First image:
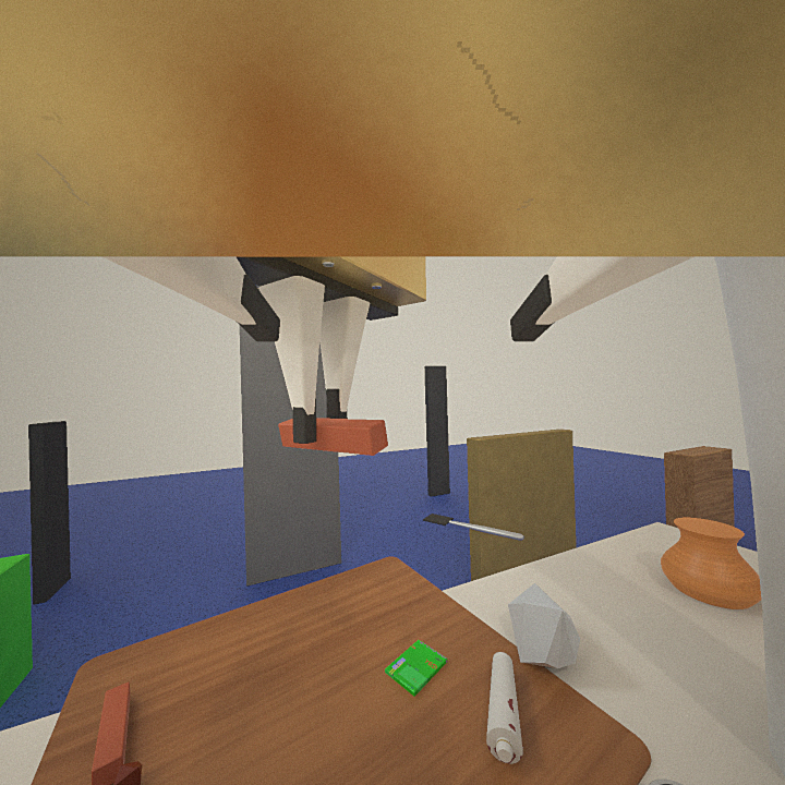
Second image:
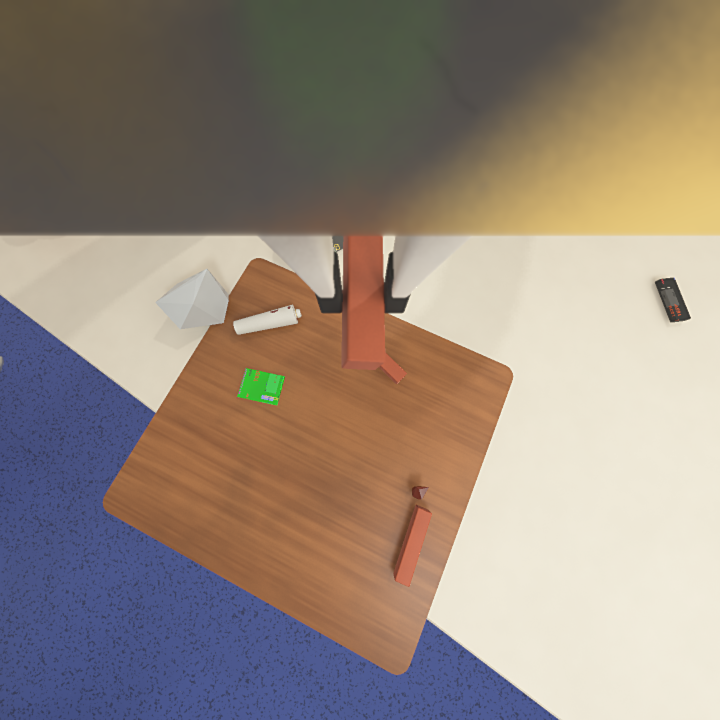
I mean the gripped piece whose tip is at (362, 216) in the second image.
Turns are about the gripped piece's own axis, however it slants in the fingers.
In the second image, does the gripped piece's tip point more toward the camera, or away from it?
Away
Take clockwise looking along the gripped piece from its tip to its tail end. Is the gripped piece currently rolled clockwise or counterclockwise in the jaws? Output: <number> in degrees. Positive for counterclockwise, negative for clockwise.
12
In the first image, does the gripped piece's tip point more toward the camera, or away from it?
Toward
